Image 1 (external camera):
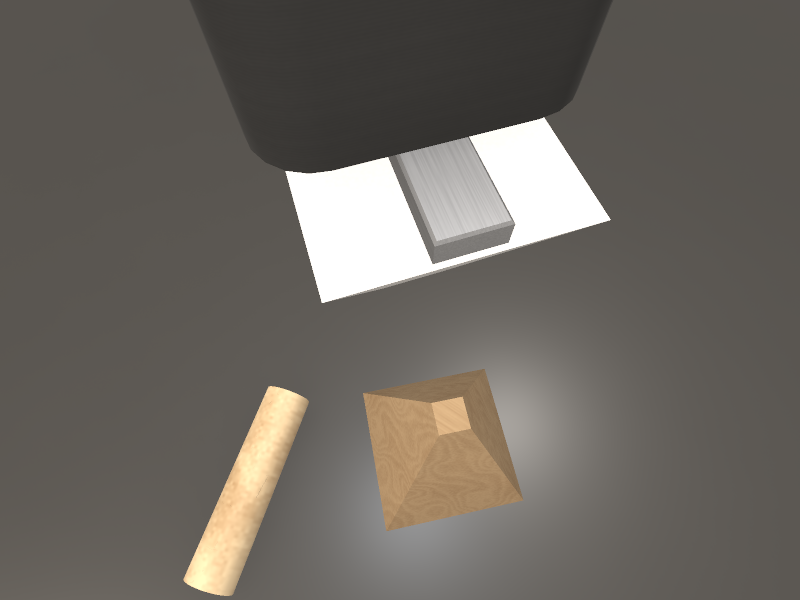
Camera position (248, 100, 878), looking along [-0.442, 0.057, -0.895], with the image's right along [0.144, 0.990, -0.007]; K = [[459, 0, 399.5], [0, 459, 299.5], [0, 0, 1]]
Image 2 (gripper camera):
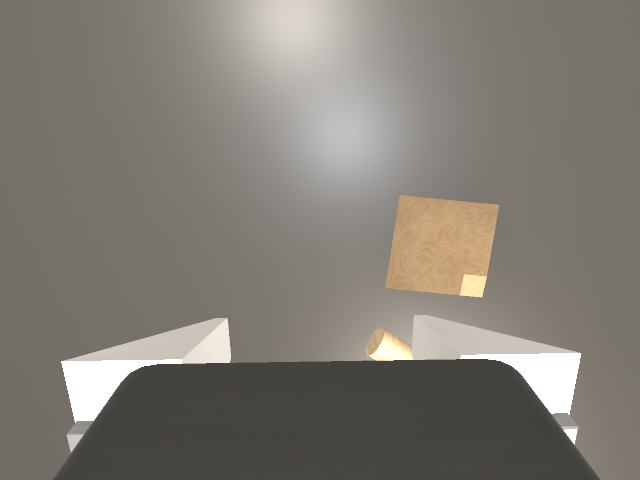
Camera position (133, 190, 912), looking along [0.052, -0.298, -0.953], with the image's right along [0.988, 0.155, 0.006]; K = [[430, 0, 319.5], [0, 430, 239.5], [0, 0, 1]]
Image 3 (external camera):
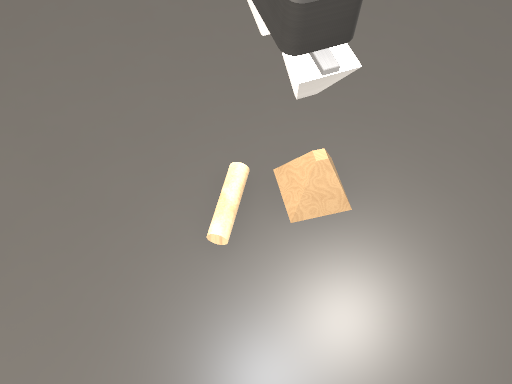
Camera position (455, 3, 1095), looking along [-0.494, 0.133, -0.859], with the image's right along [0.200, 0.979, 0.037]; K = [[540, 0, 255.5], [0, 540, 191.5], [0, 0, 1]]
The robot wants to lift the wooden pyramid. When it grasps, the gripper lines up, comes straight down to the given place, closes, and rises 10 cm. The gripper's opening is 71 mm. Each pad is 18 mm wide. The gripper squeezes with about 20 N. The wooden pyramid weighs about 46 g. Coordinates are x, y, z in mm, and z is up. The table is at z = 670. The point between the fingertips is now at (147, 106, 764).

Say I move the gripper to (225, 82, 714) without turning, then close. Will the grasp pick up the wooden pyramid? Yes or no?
No

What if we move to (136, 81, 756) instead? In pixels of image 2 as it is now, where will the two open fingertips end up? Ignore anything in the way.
(202, 375) and (370, 372)

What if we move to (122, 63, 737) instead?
(179, 379) and (329, 376)
